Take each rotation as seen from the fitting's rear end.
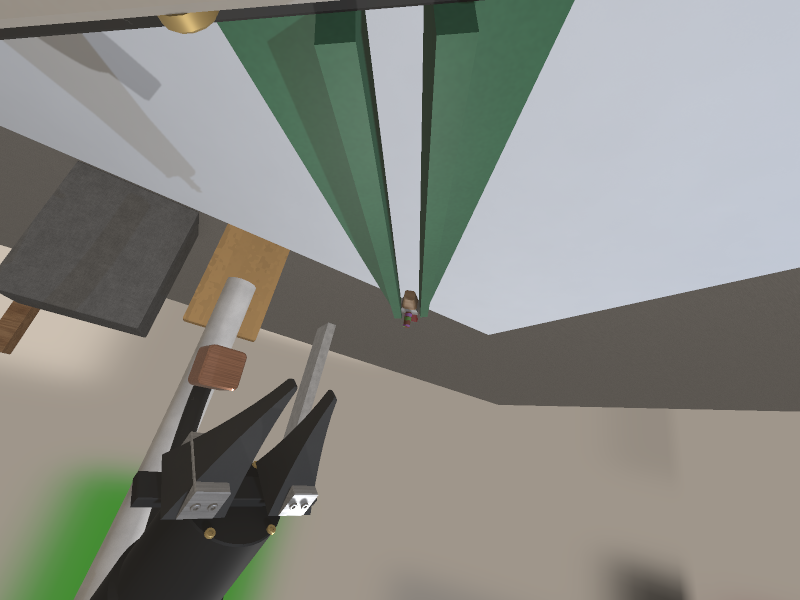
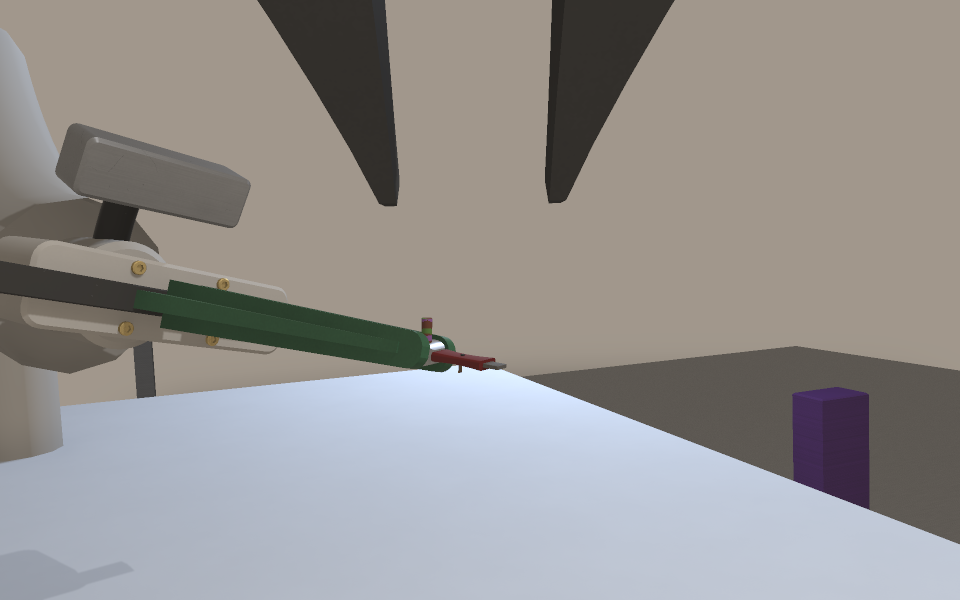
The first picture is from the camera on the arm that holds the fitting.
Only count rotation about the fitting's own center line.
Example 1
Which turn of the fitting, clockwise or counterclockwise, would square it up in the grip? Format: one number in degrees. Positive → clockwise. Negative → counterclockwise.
-14
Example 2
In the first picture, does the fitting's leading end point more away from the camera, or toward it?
Away
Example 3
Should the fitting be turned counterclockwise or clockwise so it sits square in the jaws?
Counterclockwise
